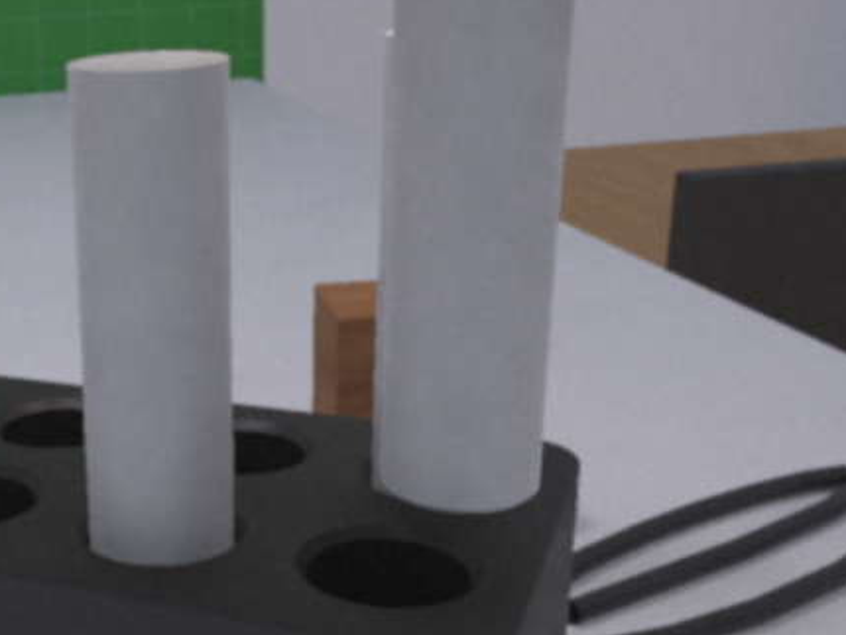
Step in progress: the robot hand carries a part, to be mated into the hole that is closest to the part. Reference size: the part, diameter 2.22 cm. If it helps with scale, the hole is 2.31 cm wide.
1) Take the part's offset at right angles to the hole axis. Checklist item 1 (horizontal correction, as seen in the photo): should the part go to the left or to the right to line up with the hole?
Left

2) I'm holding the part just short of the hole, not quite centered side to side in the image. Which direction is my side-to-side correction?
Leftward.

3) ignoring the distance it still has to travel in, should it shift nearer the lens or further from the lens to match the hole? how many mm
nearer the lens, 8.6 mm
